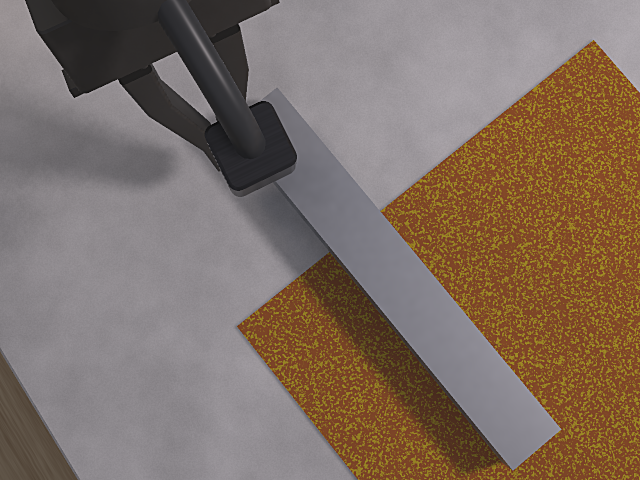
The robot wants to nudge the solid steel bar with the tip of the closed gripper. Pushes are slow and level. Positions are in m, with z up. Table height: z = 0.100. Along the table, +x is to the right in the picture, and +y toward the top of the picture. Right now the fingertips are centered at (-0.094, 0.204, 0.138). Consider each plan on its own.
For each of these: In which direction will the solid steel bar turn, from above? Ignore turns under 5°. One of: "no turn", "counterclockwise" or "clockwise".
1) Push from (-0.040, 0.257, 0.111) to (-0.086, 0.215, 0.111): counterclockwise
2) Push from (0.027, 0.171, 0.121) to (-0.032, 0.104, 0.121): counterclockwise
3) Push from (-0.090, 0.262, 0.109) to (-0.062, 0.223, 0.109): no turn
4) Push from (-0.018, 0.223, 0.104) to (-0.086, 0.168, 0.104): counterclockwise
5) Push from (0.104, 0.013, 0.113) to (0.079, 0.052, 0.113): no turn
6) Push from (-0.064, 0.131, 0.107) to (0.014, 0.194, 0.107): clockwise
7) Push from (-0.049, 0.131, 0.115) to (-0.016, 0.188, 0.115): clockwise
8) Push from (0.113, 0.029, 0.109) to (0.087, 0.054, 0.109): no turn
